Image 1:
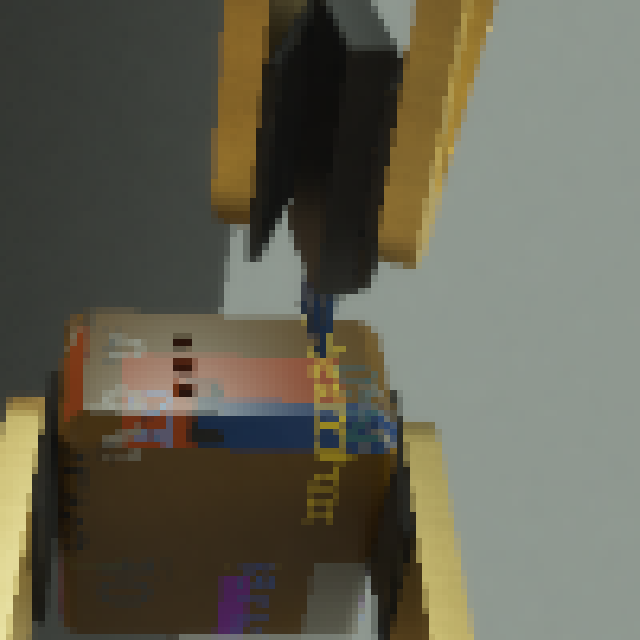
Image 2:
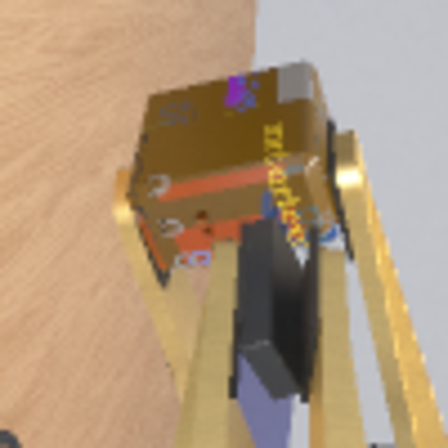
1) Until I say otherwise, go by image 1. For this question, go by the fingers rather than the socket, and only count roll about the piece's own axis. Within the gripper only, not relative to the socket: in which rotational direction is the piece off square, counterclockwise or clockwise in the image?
Counterclockwise

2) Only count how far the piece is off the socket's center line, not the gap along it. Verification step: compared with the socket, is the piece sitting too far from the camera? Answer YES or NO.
YES

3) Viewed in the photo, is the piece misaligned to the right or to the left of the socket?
Right

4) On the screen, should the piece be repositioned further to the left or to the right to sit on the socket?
It should be repositioned further to the left.

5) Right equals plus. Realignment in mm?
-12.1 mm
